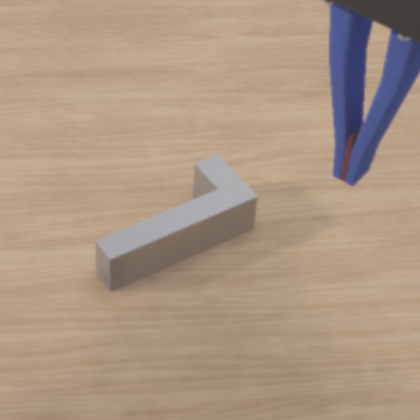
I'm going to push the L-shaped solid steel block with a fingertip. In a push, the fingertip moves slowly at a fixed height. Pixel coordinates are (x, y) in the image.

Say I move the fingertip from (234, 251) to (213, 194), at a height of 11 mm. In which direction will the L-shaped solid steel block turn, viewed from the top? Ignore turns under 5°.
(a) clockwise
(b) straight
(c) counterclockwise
c

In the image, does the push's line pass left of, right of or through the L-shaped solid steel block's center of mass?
Right of it

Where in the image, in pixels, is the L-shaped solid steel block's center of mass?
(185, 225)

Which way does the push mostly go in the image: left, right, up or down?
up
